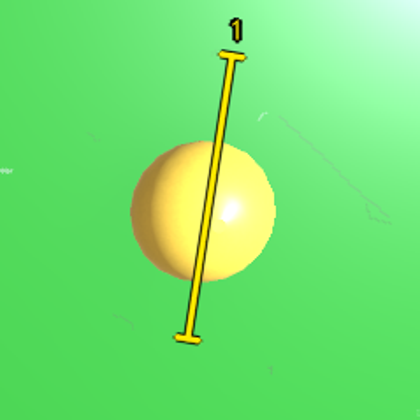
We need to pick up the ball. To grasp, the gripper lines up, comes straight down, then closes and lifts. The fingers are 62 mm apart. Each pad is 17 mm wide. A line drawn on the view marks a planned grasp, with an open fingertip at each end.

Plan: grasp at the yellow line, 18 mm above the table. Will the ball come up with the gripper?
Yes.
